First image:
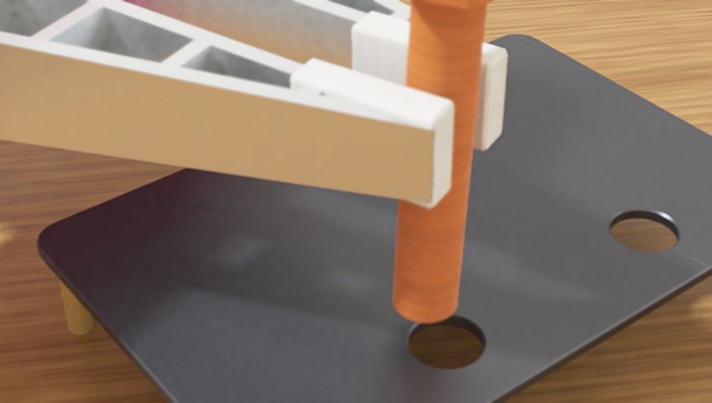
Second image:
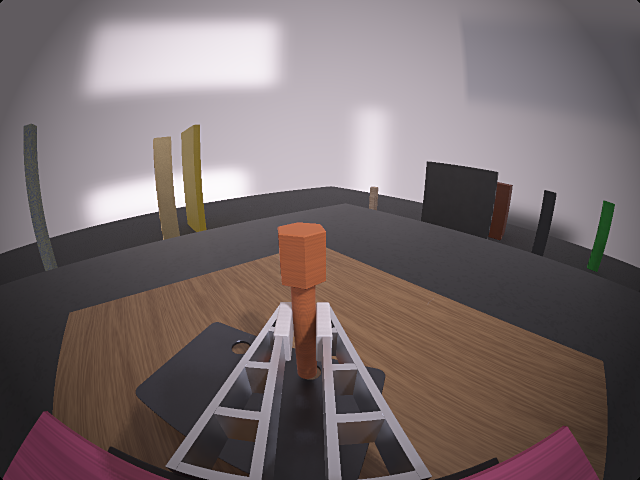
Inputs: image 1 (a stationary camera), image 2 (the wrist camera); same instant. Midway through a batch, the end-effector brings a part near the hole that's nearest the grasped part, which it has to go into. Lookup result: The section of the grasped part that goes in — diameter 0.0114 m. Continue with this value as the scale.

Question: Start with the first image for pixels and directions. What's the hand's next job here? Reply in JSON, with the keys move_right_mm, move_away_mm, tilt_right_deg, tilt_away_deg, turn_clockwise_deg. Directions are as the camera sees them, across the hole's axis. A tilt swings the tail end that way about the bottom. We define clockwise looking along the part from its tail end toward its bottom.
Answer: {"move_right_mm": 4.1, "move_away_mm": -3.9, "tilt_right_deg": -2, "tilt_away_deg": 0, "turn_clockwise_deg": 0}
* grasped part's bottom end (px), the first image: (424, 305)
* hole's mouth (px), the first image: (446, 340)
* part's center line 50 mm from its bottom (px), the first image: (444, 58)
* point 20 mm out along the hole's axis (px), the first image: (450, 253)
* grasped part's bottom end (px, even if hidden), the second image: (307, 372)
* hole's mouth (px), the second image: (310, 371)
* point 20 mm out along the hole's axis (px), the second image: (309, 348)
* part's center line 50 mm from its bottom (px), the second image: (303, 303)
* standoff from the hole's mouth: 5 mm
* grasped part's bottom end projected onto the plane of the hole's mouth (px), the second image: (307, 377)
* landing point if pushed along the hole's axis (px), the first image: (423, 324)

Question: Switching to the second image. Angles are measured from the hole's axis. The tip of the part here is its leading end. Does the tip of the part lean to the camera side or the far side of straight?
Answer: It leans to the camera side, by 2°.

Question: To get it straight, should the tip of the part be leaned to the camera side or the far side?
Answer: Lean it 2° to the far side.
